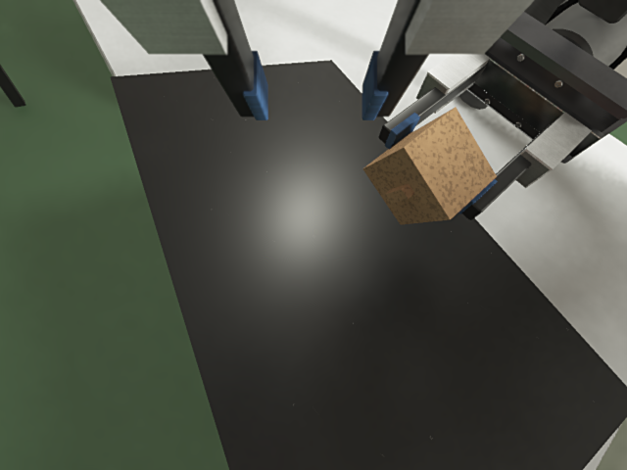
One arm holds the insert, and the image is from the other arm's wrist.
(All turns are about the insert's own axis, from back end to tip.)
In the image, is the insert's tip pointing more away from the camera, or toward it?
Toward
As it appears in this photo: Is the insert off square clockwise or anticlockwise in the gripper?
Clockwise
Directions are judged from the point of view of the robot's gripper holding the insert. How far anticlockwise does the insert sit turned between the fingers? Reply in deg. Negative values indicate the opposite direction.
24
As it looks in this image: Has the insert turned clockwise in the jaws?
Yes
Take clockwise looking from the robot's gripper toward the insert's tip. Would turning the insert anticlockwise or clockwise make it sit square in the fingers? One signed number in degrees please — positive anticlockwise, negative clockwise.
-24
